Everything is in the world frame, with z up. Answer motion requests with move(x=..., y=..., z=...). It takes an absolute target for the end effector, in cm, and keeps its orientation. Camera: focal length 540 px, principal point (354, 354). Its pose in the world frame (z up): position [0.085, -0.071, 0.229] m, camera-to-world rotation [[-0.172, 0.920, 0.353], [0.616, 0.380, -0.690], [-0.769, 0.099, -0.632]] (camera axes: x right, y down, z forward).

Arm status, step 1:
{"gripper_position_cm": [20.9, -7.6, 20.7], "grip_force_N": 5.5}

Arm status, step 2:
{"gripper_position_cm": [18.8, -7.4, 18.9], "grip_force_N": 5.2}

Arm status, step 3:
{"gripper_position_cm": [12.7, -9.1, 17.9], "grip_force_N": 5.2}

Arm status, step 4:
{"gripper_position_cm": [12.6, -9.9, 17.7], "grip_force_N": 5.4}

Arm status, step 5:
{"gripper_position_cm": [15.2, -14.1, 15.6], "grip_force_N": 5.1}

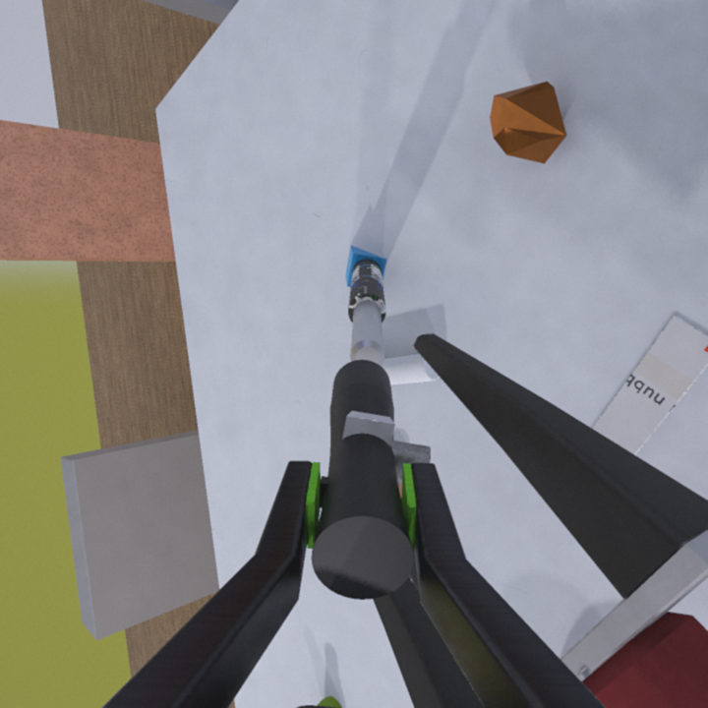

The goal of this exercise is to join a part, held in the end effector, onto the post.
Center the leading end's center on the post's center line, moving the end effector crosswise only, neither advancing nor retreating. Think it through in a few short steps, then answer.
Now at [15.2, -14.1, 15.6]
Move by [0.0, 0.1, -0.1]
x: 15.2 + 0.0 = 15.2
y: -14.1 + 0.1 = -14.0
z: 15.6 - 0.1 = 15.5
Answer: move(x=15.2, y=-14.0, z=15.5)

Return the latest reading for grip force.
5.1 N

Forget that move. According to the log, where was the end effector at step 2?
[18.8, -7.4, 18.9]

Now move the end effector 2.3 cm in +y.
move(x=15.2, y=-11.8, z=15.6)
